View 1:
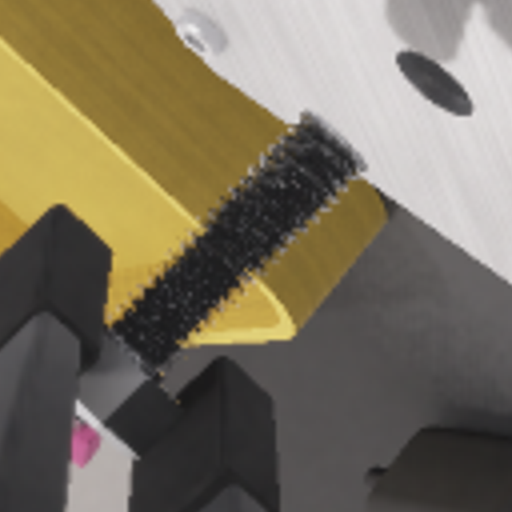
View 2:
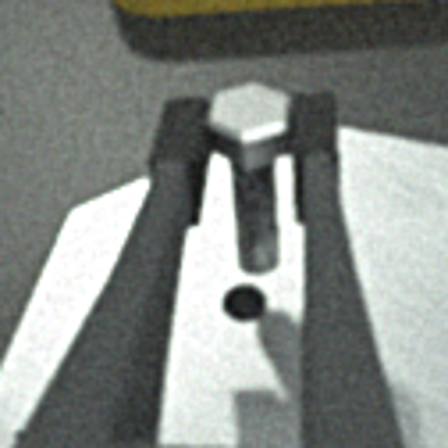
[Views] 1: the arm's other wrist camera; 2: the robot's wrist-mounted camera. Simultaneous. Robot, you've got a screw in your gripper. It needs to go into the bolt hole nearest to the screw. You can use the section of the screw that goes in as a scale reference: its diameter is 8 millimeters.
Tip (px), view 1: [337, 137]
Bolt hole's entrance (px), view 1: [434, 83]
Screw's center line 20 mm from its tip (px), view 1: [179, 301]
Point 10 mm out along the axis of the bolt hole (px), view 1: [366, 166]
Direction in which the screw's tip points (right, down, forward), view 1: [0.69, -0.71, 0.11]
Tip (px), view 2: [258, 262]
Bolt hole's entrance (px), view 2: [244, 302]
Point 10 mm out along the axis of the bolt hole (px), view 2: [239, 271]
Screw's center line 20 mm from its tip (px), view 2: [252, 171]
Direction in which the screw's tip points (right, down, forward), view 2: [-0.01, 0.83, 0.55]
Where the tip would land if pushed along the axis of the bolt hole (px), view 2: [261, 291]
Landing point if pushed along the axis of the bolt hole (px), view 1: [400, 61]
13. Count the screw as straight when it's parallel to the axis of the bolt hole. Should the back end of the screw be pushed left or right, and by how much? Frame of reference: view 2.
Left, 2.5°
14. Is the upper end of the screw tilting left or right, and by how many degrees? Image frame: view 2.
Right, 2.5 degrees
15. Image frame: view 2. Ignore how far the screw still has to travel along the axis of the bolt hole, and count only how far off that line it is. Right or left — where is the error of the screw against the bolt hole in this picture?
Right
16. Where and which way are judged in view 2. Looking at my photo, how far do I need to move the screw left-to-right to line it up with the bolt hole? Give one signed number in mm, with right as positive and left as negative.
-3.3 mm
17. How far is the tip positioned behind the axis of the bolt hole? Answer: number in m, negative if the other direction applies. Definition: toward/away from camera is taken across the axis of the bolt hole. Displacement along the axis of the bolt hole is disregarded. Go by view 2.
0.0017
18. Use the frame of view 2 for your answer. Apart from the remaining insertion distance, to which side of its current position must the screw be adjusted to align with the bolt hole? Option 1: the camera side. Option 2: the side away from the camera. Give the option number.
1
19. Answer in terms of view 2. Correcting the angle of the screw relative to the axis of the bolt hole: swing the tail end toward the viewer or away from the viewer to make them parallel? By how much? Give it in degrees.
Toward, 12.3°
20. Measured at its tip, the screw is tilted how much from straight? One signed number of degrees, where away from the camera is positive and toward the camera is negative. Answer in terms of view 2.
-12.3°
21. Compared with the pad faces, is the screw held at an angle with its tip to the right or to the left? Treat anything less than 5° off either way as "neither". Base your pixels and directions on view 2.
neither
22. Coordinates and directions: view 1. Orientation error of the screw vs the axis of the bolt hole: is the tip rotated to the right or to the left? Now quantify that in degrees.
Right, 4.4°
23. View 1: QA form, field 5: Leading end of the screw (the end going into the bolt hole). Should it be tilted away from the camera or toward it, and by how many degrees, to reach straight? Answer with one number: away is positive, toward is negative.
11.8°
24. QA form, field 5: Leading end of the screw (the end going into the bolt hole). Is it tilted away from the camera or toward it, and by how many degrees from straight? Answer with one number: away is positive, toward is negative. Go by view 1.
-11.8°
